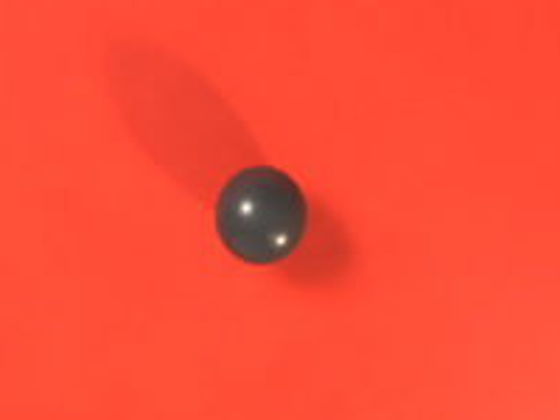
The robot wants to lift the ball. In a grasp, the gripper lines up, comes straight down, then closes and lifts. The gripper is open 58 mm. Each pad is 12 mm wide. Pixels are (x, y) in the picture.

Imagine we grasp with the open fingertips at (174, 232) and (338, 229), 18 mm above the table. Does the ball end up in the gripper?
Yes
